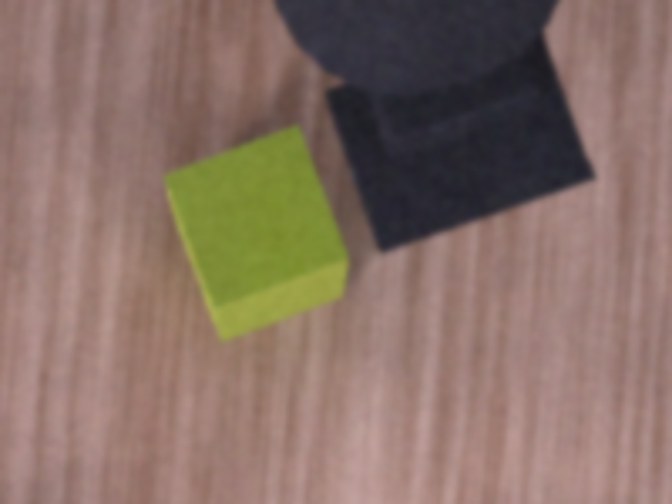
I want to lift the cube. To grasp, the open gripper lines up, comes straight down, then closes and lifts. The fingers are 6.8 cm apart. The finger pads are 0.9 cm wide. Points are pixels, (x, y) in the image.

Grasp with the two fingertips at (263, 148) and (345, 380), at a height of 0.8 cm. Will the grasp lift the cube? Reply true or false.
true
